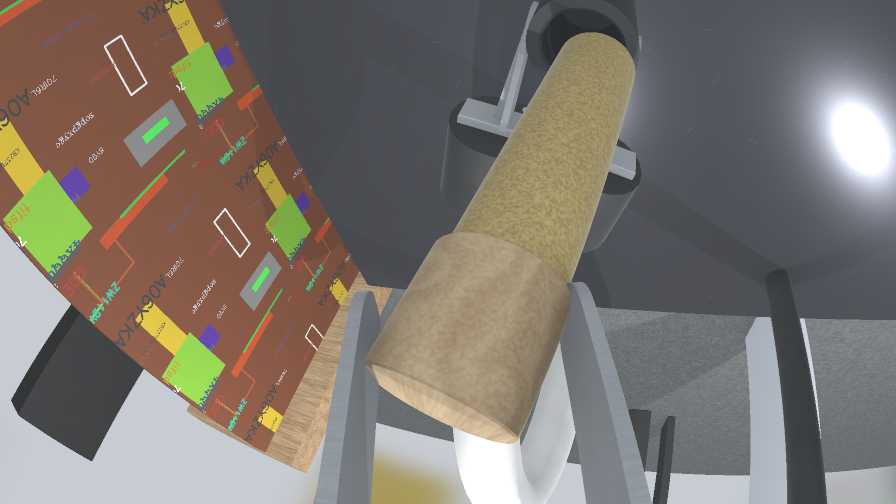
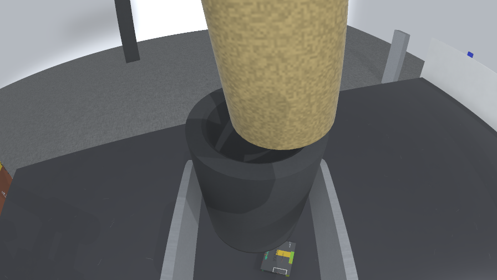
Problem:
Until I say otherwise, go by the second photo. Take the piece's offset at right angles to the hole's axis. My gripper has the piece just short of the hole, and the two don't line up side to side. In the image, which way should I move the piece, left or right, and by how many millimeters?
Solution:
Left, 8 mm

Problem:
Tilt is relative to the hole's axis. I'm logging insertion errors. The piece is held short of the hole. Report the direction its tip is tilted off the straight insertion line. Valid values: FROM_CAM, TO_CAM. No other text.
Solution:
FROM_CAM

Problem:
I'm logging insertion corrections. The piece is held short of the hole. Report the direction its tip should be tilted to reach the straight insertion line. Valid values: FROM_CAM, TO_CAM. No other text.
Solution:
TO_CAM

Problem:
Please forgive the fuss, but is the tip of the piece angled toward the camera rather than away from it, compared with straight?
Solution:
No

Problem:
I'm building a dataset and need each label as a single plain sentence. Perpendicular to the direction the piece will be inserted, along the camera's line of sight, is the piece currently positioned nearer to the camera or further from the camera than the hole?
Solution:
It is positioned nearer to the camera.

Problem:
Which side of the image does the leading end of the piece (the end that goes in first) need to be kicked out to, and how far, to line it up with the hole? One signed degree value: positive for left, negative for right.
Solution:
7°

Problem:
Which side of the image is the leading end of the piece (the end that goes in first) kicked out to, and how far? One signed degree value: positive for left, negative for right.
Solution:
-7°
